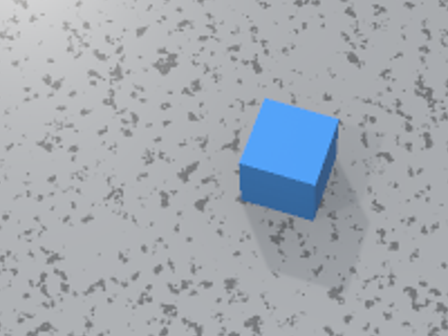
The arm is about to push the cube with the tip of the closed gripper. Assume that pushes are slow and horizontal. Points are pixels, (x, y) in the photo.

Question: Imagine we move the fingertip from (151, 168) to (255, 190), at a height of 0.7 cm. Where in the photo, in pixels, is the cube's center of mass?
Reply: (289, 159)

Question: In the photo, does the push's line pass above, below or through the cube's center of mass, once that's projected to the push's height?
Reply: Below it

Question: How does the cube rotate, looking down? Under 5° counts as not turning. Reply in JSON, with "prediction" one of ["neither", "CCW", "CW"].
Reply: {"prediction": "CCW"}
